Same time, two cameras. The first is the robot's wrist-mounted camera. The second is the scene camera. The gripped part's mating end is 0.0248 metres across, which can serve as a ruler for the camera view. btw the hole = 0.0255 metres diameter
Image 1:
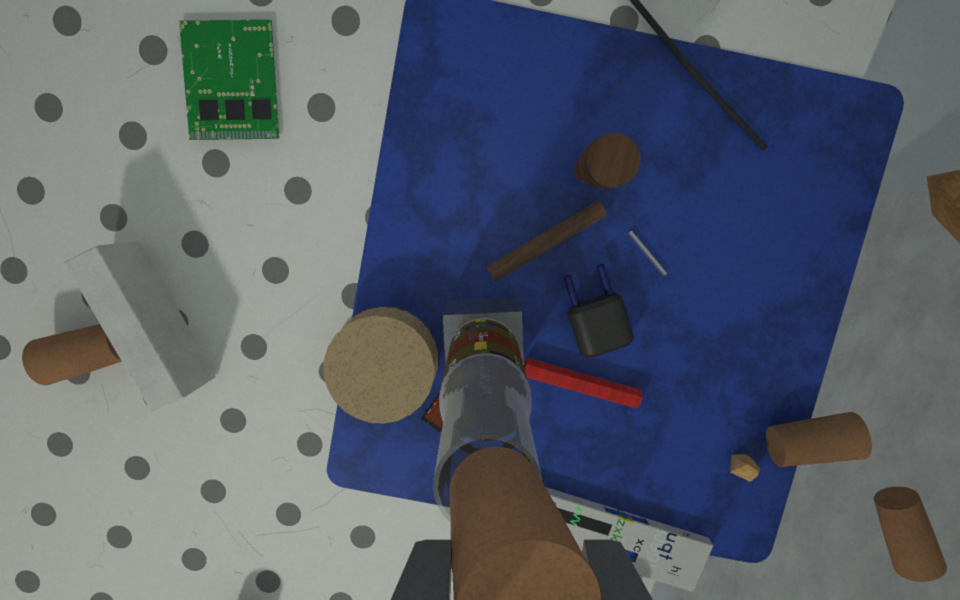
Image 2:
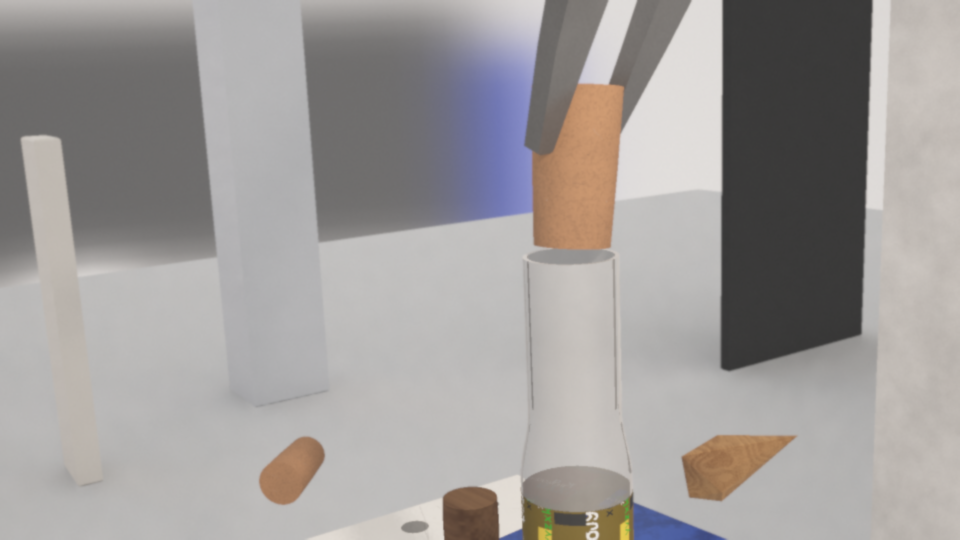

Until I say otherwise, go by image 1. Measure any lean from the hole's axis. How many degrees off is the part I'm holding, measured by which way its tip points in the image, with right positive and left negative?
-6°
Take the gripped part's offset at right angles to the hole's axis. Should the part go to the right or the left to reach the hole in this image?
The left
